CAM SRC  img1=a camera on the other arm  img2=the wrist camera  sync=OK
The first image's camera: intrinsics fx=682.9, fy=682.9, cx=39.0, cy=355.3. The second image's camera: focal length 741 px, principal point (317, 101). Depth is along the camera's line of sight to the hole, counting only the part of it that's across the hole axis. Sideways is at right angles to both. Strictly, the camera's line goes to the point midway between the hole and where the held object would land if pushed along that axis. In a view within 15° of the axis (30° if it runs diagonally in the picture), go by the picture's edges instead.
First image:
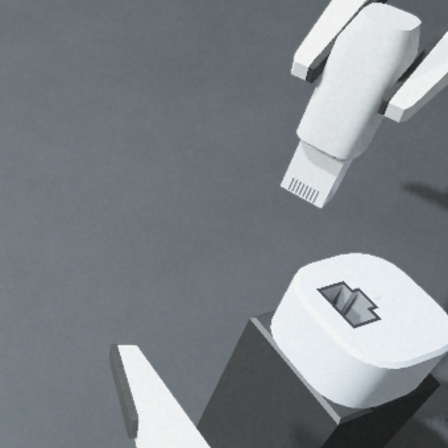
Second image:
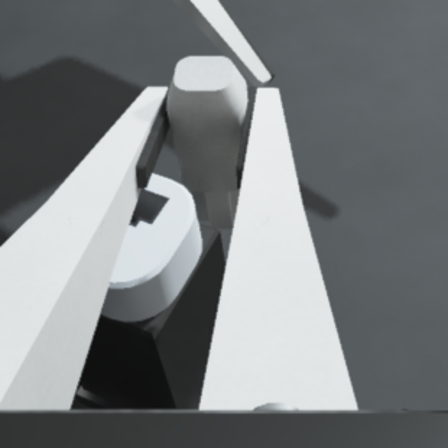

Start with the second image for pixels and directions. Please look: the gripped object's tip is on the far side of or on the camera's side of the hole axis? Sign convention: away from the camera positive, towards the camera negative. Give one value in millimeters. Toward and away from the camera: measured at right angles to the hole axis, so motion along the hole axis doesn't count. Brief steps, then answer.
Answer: The second image: tip at (223, 210), hole at (137, 202)
The first image: tip at (306, 192), hole at (348, 304)
Let g be the gap along the axis, d the offset away from the second image's camera, and s the offset to the right in the second image
s ≈ 19.9 mm
In the second image it looks -7.4 mm out along the axis: 0.63 g + 0.78 d - 0.06 s = -7.4
In the first image it looks 19.6 mm out along the axis: 0.79 g - 0.61 d - 0.12 s = 19.6
Solving: g = 13.4 mm, d = -18.7 mm
Answer: -18.7
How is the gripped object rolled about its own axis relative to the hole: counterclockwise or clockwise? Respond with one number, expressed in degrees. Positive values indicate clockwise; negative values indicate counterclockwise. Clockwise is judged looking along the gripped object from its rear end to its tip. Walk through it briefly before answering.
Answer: Across its tip, its midline runs from (198, 210) to (248, 209)
Matched to the hole, that would run from (201, 202) to (246, 217)
So it's rolled about 23° counterclockwise
Answer: -23
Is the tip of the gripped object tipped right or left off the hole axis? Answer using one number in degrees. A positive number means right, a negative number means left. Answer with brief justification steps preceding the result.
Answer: Tip at (223, 210)
30 mm back along its center line: (210, 122)
If it were straight, that would be at (210, 122)
The difference has a component of 0.0 px left
At about 4.92 px/mm, that's 0.0 / 4.92 = 0.0 mm
Its rear end leans asin(0.0 / 30) = 0° that way
Answer: 0
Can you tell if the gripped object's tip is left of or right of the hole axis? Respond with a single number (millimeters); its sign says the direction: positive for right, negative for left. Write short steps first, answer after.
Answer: Tip at (223, 210), hole at (137, 202)
Gap along the axis ≈ 13.4 mm
Pushed straight in, it lands at (228, 242)
Its miss has a component of 80.5 px right
Scale that way ≈ 4.05 px/mm
Offset = 80.5 / 4.05 = 19.9 mm
Answer: +19.9
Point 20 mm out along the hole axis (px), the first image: (387, 242)
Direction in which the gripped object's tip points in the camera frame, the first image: [-0.09, 0.63, 0.77]
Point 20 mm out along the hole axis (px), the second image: (123, 152)
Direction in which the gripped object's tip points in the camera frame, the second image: [0.00, 0.70, 0.71]
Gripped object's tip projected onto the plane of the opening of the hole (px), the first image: (286, 233)
